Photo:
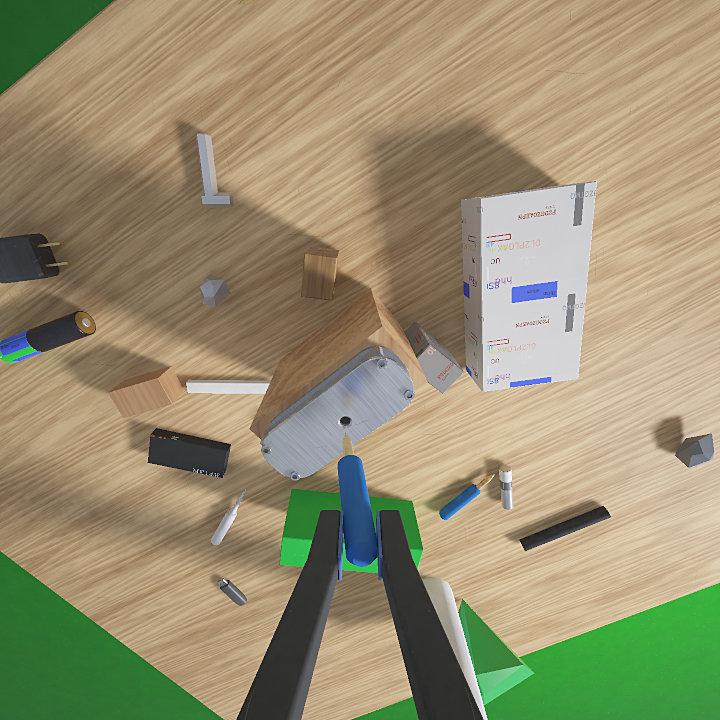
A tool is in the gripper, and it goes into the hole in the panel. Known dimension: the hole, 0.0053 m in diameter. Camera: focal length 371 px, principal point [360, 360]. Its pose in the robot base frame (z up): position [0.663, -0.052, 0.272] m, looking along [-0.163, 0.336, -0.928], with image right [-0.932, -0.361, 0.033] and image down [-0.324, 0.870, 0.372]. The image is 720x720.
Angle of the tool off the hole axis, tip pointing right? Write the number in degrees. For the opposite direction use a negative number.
-5

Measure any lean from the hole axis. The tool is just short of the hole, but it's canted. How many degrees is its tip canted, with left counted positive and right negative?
+5°

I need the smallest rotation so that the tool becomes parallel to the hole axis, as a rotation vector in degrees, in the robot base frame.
[0, 5, 0]

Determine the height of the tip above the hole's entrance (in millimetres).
9.7 mm

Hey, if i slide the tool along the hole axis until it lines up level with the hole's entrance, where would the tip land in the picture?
[345, 422]

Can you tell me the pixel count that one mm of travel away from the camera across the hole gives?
1.8

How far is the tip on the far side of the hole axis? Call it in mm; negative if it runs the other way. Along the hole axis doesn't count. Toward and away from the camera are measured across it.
0.0

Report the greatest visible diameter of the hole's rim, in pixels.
11 px

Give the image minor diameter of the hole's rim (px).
9 px

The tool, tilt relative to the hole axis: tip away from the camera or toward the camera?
toward

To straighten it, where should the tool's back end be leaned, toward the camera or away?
It should be leaned toward the camera.

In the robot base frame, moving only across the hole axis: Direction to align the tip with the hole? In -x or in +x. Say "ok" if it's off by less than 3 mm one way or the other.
ok

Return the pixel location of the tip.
[345, 433]

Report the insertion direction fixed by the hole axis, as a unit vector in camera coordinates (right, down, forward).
[-0.03, -0.37, 0.93]

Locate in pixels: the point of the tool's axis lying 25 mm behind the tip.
[350, 469]

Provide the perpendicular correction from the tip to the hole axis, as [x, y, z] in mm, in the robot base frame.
[0.2, 0.0, 0.0]

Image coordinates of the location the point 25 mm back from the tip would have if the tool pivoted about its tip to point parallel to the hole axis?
[345, 468]

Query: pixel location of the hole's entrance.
[345, 422]

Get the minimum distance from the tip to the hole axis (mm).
0.2 mm

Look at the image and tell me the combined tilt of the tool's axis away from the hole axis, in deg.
6°
